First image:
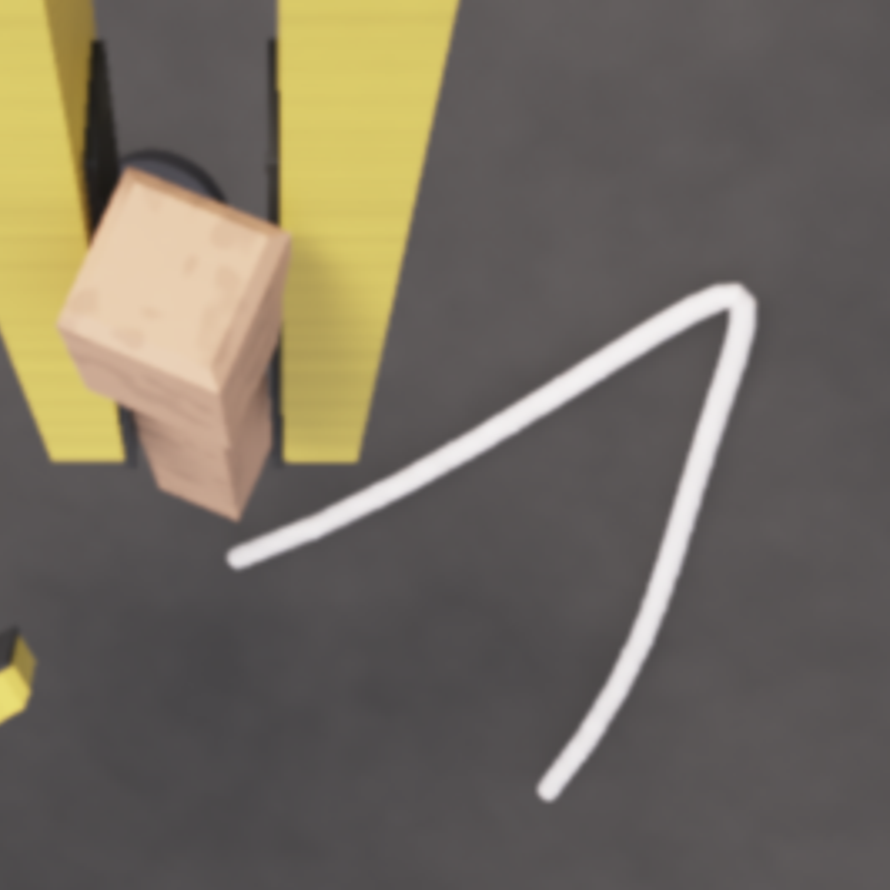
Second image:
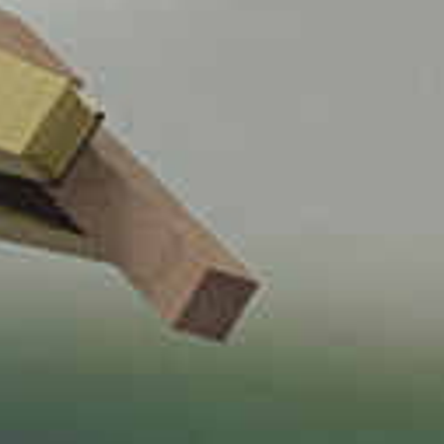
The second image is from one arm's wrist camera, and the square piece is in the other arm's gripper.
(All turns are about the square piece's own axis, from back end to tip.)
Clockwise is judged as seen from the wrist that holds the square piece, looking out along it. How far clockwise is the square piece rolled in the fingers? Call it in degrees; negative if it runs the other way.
23

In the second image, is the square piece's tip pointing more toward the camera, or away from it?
Toward

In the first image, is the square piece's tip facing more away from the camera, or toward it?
Away
